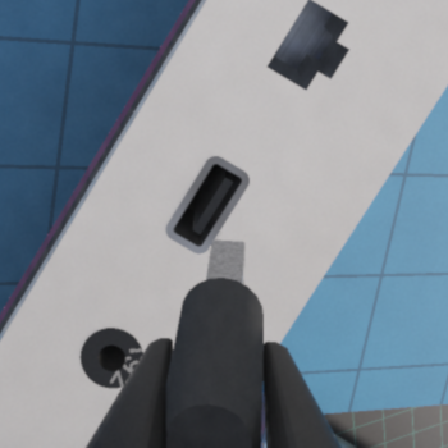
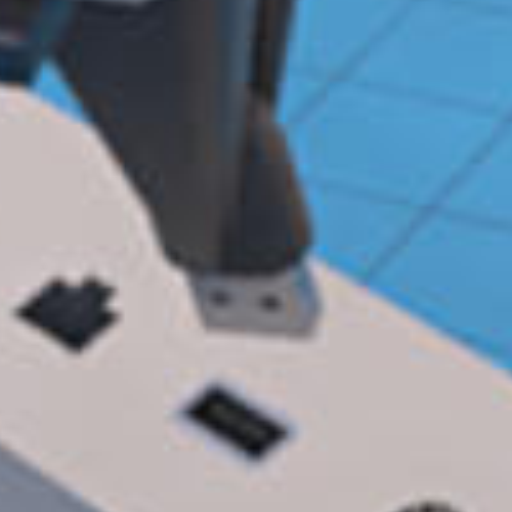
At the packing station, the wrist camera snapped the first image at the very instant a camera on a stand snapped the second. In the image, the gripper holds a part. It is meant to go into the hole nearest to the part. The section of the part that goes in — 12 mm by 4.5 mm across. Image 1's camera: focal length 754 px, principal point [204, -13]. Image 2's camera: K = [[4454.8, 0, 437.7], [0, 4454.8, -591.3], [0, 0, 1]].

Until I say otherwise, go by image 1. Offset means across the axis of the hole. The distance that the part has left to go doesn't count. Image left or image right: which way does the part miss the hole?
Image right
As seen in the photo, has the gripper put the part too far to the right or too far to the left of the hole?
It has put it too far to the right.
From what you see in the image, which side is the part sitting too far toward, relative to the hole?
The right
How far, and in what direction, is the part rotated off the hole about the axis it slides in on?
30 degrees counterclockwise
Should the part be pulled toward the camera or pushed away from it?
pulled
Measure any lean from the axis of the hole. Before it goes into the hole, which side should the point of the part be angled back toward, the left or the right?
It should be angled back toward the left.
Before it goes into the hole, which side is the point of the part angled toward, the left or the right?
It's angled toward the right.
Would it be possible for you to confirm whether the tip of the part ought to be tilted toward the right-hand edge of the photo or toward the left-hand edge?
It ought to be tilted toward the left-hand edge.
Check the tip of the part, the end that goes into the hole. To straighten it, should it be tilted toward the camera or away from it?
Away from it
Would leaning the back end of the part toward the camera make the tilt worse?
No
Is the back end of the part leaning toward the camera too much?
No
